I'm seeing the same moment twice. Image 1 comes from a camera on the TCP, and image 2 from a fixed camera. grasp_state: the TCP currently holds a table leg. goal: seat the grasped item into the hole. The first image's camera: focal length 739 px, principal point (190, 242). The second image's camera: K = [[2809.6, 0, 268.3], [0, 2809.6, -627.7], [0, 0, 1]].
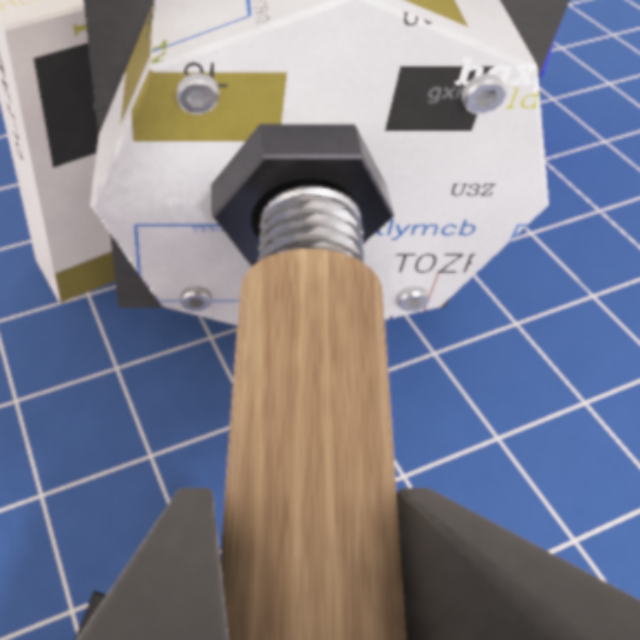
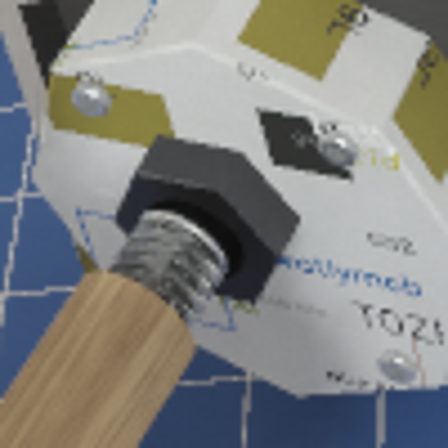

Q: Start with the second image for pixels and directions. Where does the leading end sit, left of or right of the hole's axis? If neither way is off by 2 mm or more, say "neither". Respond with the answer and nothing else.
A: neither
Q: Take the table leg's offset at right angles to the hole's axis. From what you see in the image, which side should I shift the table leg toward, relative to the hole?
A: The right
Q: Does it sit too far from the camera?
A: No.
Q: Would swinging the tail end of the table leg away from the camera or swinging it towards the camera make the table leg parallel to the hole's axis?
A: Towards
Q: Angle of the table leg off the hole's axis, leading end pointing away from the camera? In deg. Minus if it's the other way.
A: -7
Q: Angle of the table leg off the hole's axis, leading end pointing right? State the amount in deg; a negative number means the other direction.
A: 3
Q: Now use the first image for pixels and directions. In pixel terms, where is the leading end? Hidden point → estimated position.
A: (310, 219)
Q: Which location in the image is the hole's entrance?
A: (303, 217)
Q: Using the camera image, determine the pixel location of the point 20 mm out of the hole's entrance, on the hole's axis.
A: (318, 315)
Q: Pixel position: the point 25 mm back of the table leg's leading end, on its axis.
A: (310, 356)
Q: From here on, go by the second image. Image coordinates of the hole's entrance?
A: (194, 239)
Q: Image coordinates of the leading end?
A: (185, 243)
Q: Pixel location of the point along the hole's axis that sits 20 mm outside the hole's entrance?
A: (138, 340)
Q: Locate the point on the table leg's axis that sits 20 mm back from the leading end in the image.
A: (118, 347)
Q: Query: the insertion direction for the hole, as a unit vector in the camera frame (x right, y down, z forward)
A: [0.41, -0.53, 0.74]
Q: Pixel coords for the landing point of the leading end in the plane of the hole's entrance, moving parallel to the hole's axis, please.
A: (193, 228)
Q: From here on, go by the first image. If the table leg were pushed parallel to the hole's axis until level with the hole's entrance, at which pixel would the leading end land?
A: (308, 205)
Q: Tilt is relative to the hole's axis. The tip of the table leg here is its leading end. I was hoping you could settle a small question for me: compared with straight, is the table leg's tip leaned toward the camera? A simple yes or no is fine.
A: Yes
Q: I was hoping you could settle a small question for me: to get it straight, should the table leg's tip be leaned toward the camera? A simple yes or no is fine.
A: No
